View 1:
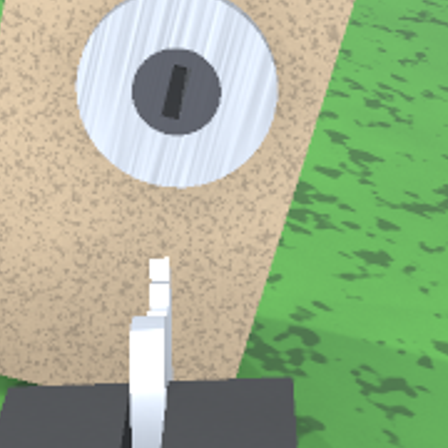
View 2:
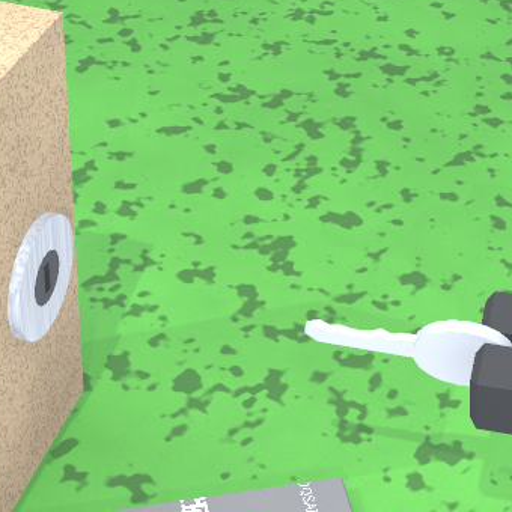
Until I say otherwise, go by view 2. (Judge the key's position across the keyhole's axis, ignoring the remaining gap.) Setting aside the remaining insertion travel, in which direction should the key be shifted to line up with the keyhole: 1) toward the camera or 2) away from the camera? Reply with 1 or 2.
1
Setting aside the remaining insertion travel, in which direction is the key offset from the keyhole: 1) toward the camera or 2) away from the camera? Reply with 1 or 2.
2
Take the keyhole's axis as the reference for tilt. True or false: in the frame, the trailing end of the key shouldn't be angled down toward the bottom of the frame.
False
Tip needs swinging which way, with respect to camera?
Away from the camera.
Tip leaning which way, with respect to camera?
Toward the camera.
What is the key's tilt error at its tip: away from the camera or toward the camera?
The tip is off by 2° toward the camera.
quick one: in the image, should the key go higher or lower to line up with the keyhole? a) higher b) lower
b
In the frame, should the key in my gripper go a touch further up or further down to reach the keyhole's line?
down
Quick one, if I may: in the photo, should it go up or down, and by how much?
Down, 1.0 mm
